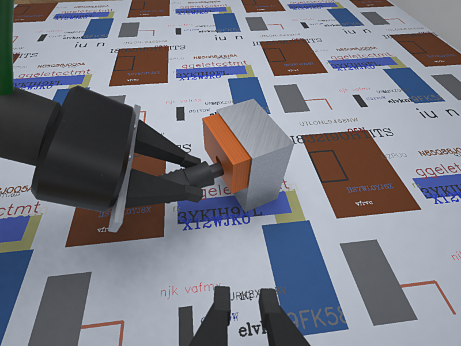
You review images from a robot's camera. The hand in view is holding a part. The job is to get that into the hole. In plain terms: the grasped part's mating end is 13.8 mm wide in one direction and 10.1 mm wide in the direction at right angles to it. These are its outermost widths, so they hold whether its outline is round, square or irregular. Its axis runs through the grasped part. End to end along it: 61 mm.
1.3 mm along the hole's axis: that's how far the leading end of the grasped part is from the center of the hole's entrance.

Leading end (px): (221, 168)
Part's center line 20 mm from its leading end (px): (202, 175)
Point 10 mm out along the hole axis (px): (209, 165)
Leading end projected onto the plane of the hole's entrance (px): (222, 168)
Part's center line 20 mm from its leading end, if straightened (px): (202, 175)
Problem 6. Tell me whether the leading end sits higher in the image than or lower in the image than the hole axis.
Lower
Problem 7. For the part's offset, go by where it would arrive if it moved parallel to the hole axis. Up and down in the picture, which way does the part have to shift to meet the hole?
Up
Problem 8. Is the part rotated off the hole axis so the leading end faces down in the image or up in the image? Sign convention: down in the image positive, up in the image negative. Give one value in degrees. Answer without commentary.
-0.2
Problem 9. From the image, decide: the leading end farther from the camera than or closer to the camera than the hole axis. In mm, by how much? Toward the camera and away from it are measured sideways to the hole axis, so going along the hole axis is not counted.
Hard to tell from this view: probably between 7.0 mm closer and 9.0 mm farther. A closer look or another angle would help.
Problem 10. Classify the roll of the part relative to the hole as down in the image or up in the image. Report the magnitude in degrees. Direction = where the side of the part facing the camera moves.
Can't tell exactly from this view: probably between 13.0 degrees up and 20.0 degrees down. I'd look again from closer, or from another side.
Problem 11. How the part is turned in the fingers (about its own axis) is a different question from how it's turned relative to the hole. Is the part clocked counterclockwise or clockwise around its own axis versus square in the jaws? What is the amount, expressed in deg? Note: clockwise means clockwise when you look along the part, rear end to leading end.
Unclear from this view: probably between 9.0 degrees clockwise and 25.0 degrees counterclockwise. I'd look again from closer, or from another side.
